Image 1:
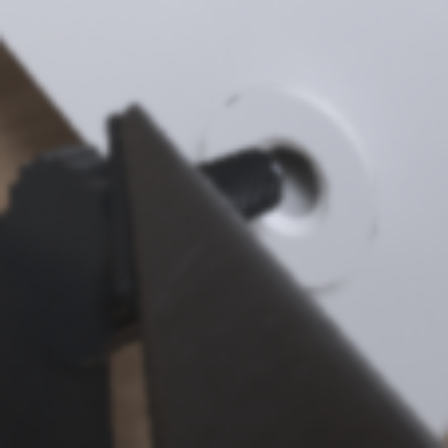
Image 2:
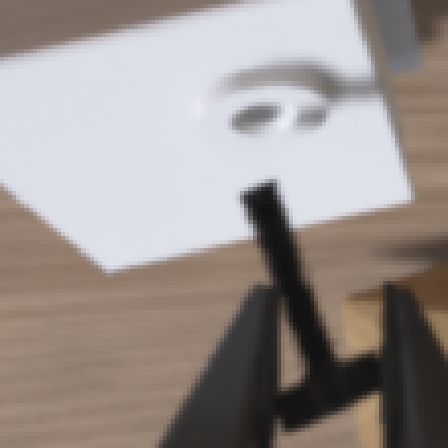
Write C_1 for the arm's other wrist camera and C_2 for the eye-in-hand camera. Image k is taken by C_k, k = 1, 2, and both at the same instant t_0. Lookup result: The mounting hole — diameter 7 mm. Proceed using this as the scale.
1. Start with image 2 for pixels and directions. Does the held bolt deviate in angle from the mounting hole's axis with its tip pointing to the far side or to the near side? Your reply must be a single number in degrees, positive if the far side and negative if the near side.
-15.1
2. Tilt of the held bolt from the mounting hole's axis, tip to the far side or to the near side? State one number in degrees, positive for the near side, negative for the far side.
15.1
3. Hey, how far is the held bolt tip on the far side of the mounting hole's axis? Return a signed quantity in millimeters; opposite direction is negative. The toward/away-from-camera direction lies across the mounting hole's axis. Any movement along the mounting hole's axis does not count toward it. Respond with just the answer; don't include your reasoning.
2.9
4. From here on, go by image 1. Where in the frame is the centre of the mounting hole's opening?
[285, 185]
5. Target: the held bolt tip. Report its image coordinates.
[260, 178]
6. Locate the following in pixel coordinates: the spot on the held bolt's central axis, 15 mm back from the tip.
[168, 214]
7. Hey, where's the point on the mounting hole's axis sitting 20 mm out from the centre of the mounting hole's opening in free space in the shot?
[237, 266]
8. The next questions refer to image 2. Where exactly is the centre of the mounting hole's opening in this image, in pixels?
[263, 119]
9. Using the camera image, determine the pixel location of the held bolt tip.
[257, 187]
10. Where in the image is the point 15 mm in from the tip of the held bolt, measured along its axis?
[296, 296]
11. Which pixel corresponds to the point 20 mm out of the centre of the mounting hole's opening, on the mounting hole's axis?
[279, 259]
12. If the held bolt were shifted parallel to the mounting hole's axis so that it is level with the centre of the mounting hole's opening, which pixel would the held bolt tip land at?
[251, 130]
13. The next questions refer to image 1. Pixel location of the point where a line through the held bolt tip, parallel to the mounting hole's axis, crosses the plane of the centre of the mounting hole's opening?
[279, 150]
